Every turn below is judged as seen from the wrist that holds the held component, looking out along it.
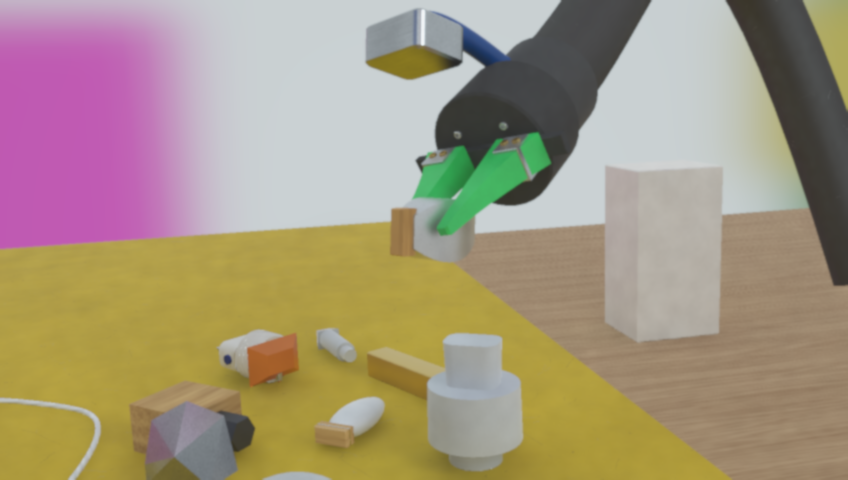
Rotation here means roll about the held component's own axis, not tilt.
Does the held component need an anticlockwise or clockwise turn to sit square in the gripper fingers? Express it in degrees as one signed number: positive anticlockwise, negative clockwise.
-9
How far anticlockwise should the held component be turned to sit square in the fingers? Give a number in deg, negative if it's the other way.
-9
